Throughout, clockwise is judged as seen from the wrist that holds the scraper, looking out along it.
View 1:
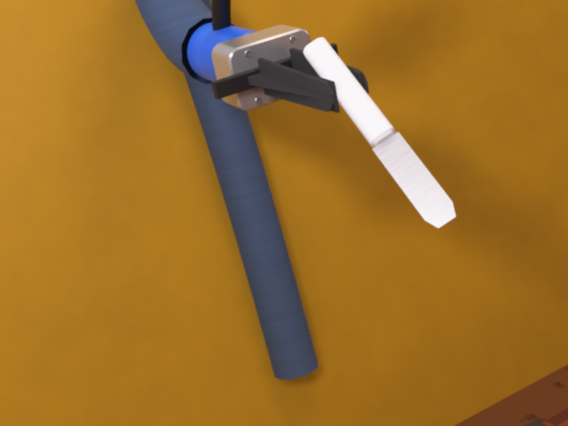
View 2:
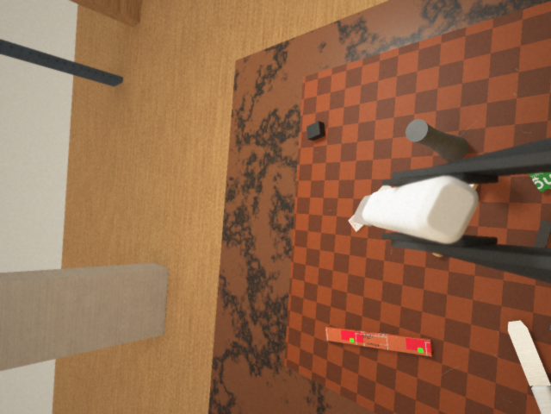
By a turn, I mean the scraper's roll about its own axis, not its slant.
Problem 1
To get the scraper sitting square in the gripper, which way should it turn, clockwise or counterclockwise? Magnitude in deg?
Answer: counterclockwise, 26°
